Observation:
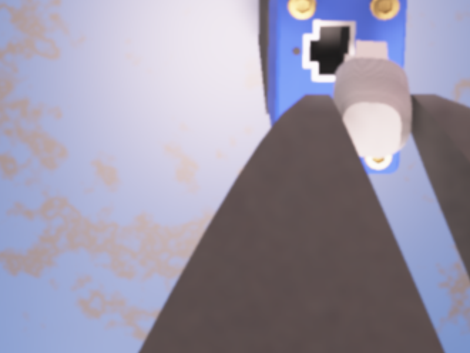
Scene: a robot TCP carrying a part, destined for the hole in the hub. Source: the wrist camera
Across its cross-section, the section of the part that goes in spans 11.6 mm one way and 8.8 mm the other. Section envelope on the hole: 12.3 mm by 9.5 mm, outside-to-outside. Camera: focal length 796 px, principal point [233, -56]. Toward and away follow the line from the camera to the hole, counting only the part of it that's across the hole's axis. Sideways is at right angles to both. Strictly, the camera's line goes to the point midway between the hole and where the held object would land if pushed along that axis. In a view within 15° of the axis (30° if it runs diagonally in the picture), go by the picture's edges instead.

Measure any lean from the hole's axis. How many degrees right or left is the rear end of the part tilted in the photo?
9° left.
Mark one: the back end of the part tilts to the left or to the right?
left
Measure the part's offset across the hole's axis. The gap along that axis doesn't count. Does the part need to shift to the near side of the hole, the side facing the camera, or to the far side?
near
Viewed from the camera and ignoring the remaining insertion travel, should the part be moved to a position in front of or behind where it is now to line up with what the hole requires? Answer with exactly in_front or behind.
in_front
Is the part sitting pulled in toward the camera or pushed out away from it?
Pushed out away from the camera, 3.1 mm.
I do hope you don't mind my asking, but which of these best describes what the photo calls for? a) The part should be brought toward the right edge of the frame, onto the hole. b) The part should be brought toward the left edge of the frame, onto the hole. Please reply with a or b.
b
